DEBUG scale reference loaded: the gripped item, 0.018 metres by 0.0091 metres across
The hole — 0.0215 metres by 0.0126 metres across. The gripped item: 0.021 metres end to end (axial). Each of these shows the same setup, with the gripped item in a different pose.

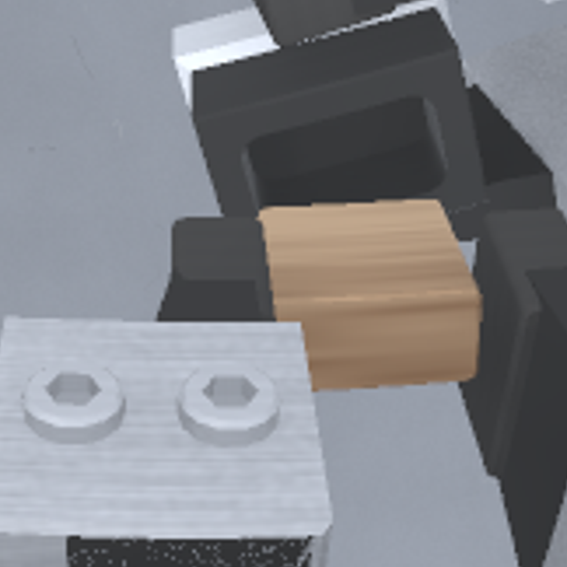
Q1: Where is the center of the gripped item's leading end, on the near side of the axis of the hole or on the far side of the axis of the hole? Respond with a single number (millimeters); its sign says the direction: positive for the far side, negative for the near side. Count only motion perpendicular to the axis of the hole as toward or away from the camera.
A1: +1
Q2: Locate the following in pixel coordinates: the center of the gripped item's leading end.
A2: [350, 244]
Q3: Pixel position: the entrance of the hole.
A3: [346, 165]
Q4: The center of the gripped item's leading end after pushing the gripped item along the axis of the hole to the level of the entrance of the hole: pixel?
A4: [332, 174]

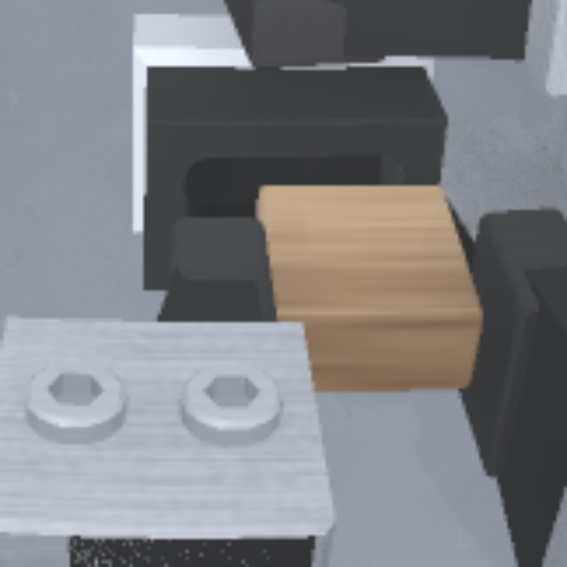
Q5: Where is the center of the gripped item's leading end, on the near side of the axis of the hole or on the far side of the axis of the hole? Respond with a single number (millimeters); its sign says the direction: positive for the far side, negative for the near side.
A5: +2
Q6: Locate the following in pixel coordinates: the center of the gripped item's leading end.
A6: [348, 223]
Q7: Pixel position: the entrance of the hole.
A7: [293, 211]
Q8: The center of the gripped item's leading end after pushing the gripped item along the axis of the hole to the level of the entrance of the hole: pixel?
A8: [346, 213]

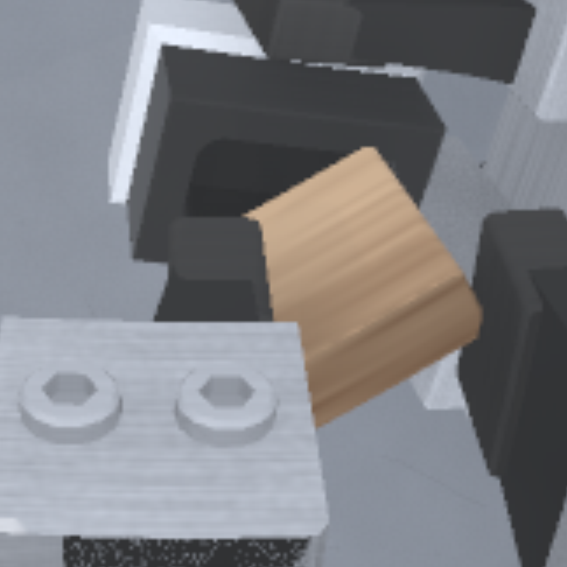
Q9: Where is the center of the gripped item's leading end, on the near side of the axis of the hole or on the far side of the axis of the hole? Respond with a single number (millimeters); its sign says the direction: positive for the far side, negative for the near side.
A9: -2
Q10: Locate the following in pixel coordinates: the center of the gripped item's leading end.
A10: [307, 218]
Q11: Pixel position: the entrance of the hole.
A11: [289, 199]
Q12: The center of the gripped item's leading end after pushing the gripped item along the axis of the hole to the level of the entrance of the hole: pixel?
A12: [293, 178]

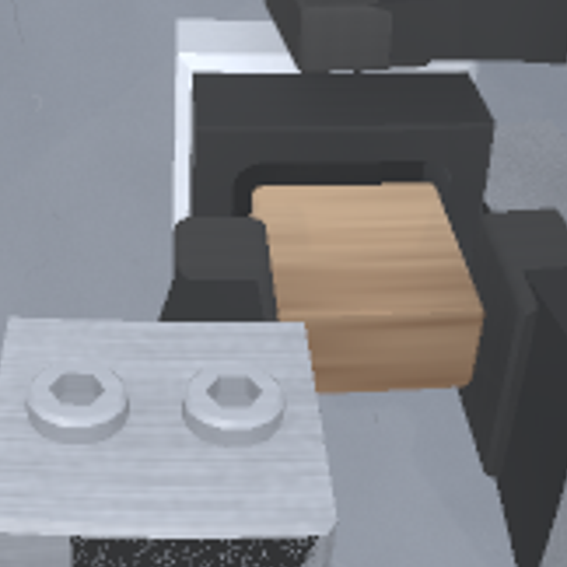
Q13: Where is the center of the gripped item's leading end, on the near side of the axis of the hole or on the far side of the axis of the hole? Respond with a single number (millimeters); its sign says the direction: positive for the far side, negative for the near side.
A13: 0
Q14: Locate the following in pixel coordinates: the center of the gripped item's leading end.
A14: [342, 222]
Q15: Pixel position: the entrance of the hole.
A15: [340, 216]
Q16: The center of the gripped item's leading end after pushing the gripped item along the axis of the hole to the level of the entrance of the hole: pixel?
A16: [340, 216]

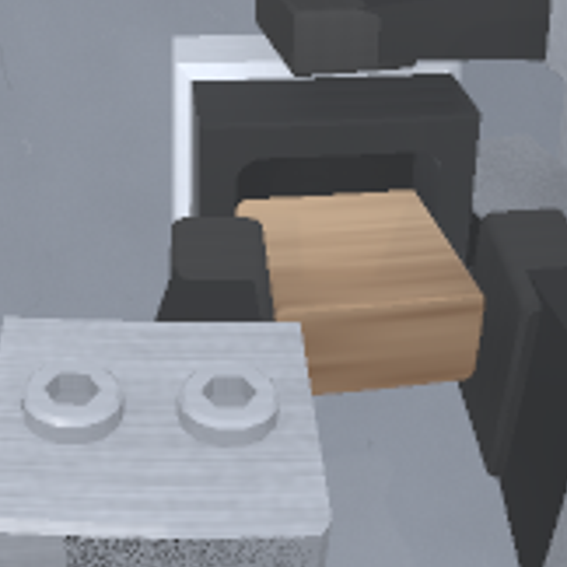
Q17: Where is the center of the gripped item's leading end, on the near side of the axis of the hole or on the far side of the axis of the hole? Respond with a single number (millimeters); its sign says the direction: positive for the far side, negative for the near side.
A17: -2
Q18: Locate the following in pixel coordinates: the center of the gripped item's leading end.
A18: [326, 234]
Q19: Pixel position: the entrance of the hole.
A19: [338, 209]
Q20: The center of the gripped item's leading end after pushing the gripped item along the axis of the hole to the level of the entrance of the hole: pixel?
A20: [315, 203]

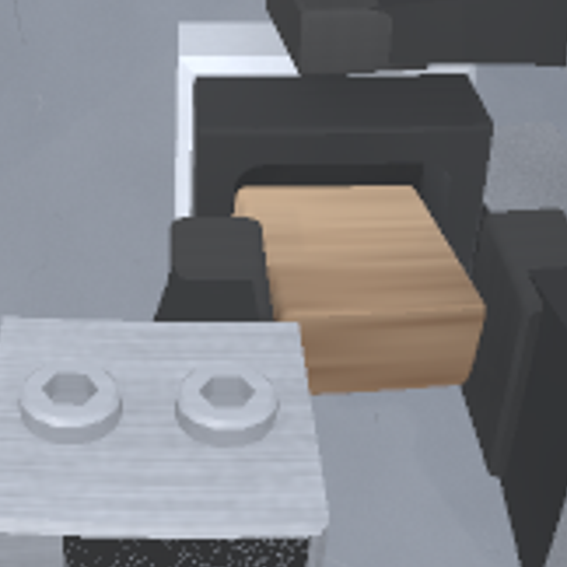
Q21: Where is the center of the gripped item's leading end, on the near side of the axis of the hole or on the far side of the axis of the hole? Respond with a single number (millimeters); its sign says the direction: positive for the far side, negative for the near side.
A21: -1
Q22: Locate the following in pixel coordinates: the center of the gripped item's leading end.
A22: [321, 224]
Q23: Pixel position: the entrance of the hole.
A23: [340, 218]
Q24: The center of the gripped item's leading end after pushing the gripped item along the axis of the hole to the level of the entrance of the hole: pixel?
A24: [319, 213]

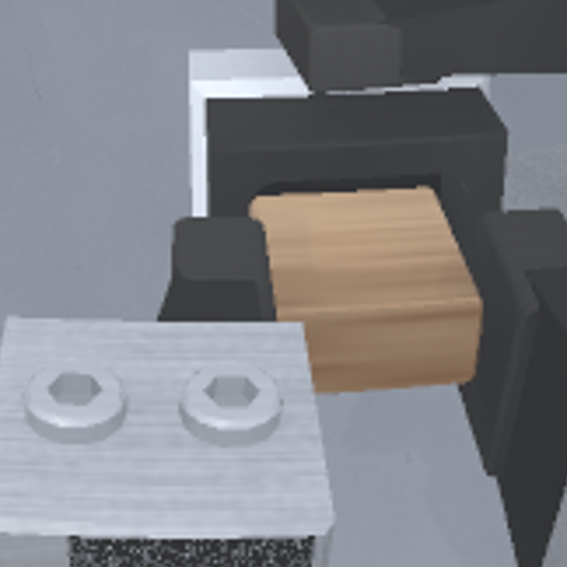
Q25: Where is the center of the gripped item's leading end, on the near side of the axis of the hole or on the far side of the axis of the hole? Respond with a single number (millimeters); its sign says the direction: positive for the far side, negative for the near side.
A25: -1
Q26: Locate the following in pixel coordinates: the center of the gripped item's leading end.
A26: [342, 231]
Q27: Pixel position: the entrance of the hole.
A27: [358, 234]
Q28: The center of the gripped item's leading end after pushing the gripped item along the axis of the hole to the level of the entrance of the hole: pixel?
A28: [342, 230]

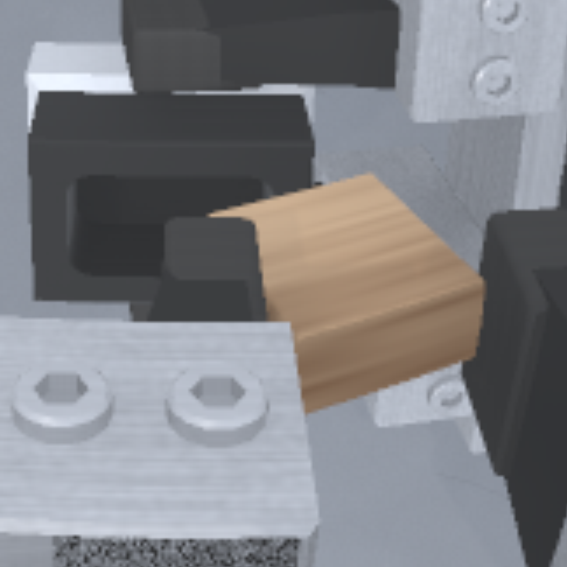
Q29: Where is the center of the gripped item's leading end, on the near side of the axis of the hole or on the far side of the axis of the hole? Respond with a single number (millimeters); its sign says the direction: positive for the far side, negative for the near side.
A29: -3
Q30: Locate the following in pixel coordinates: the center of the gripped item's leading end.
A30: [292, 231]
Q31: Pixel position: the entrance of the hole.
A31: [169, 228]
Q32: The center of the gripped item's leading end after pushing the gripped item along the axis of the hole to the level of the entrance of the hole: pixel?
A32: [284, 189]
